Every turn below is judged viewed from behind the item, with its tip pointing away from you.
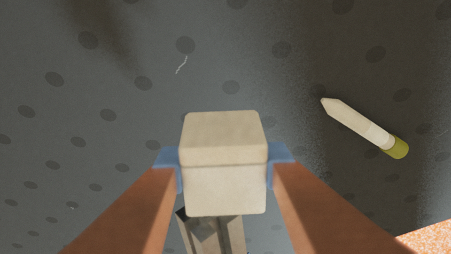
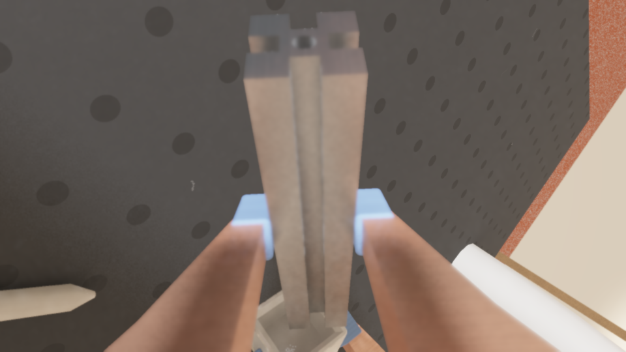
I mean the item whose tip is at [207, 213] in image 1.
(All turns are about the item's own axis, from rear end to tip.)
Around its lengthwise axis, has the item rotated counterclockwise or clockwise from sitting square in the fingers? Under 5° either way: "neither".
neither
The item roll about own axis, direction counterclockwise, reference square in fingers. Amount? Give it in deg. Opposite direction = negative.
0
